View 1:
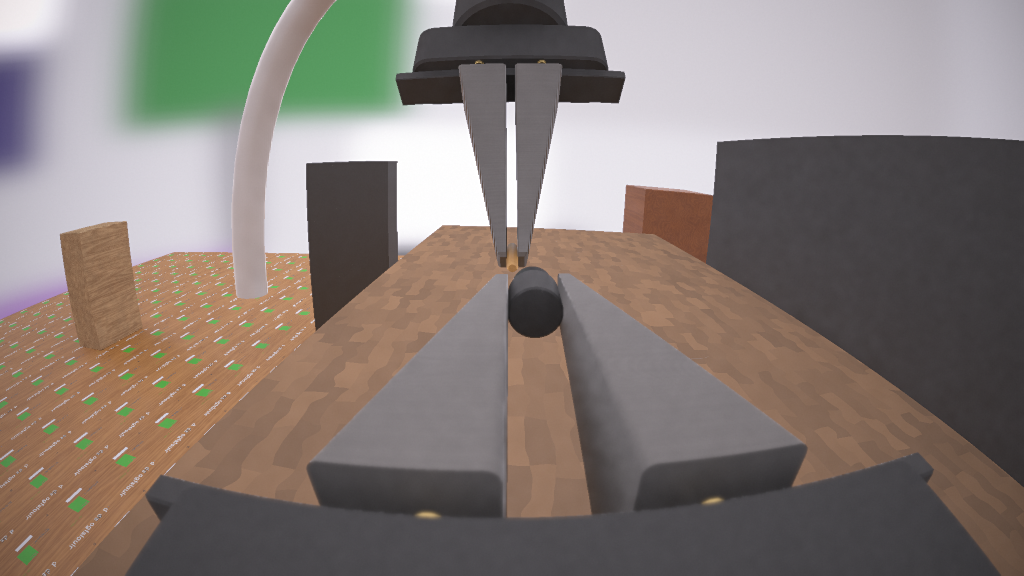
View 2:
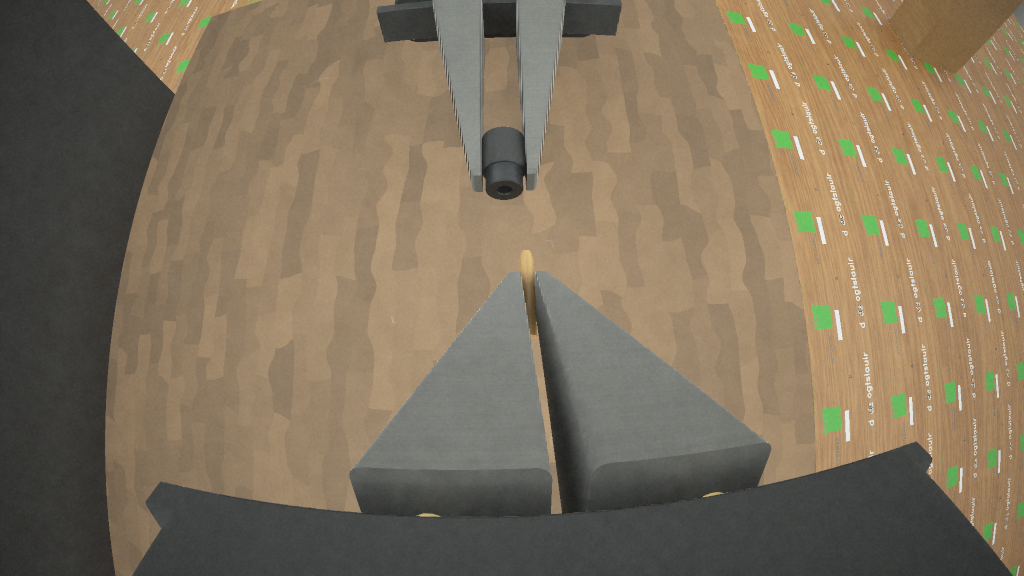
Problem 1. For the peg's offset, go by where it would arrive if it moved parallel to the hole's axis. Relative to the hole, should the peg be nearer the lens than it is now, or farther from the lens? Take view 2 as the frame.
Nearer

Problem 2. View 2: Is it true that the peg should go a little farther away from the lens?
No

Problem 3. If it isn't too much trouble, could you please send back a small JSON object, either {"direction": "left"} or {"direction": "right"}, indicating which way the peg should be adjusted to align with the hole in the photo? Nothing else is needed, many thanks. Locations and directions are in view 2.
{"direction": "left"}

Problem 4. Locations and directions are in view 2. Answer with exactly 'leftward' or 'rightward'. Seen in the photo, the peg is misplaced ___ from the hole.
rightward

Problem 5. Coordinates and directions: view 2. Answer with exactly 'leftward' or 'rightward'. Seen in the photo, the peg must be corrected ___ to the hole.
leftward
